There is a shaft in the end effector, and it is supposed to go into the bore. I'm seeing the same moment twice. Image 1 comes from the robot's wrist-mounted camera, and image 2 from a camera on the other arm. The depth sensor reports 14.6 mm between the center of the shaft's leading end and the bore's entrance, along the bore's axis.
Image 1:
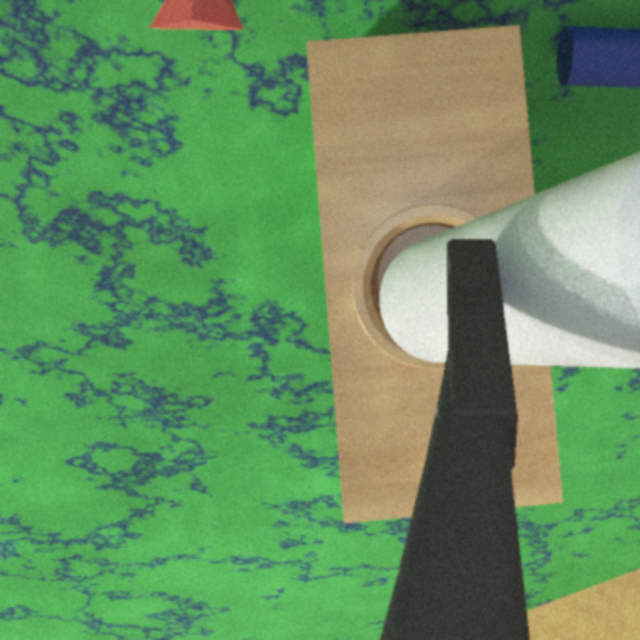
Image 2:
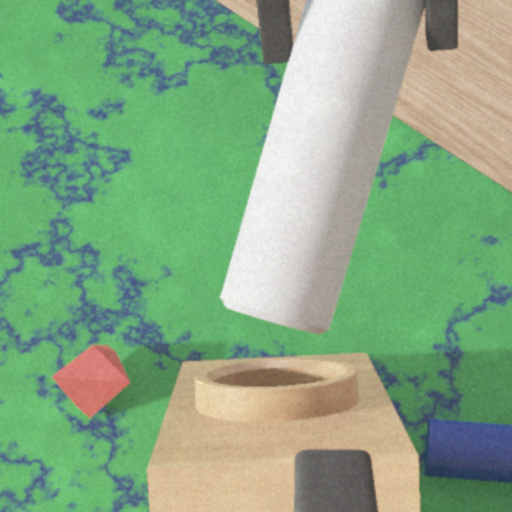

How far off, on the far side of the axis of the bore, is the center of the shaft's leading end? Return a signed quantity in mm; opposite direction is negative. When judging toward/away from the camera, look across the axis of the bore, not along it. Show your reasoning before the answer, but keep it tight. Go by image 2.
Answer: Tip at [272, 320], bore at [276, 372]
Gap along the axis ≈ 14.6 mm
Pushed straight in, it lands at [275, 374]
Its miss has a component of 1.8 px toward the camera
Scale that way ≈ 0.7 px/mm
Offset = 1.8 / 0.7 = 2.6 mm
Answer: -2.6
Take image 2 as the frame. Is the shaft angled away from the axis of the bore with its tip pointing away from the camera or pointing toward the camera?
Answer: Toward
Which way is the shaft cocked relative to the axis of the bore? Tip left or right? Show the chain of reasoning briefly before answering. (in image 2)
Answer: Tip at [272, 320]
50 mm back along its center line: [326, 138]
If it were straight, that would be at [263, 129]
The difference has a component of 62.4 px right
At about 3.82 px/mm, that's 62.4 / 3.82 = 16.3 mm
Its tail end leans asin(16.3 / 50) = 19° that way, so its tip points left
Answer: Left
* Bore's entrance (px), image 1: [434, 286]
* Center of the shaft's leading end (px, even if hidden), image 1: [435, 300]
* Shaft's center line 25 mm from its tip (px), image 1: [474, 293]
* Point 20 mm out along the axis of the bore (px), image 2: [272, 299]
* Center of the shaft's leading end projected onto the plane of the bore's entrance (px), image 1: [434, 296]
